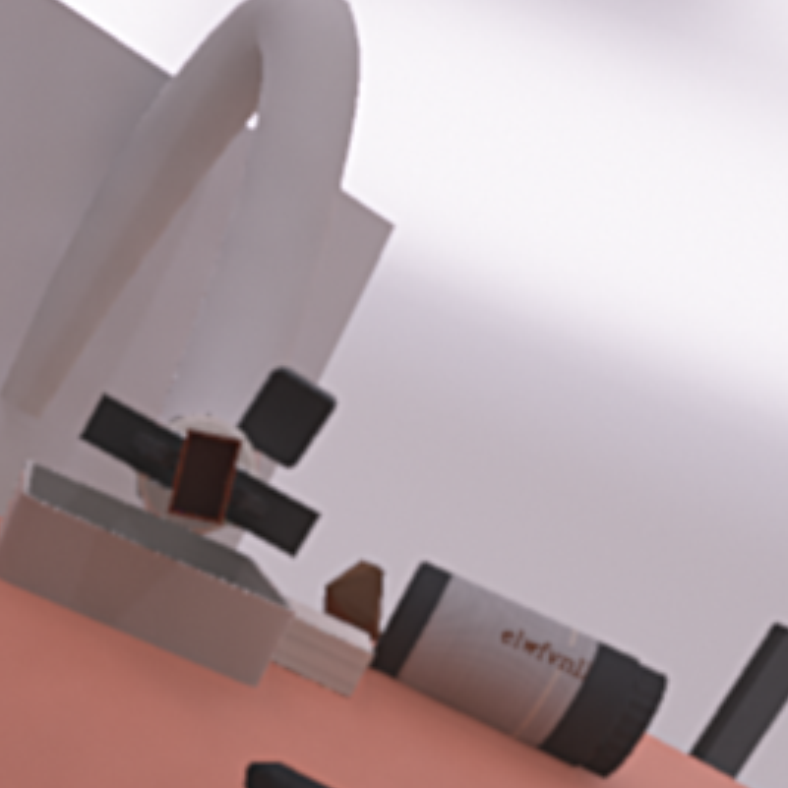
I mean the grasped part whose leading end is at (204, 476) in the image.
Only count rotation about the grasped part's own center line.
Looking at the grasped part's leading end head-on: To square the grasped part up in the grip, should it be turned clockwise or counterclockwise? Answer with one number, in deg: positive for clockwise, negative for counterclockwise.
17
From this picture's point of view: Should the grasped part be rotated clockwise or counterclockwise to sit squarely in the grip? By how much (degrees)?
17° clockwise
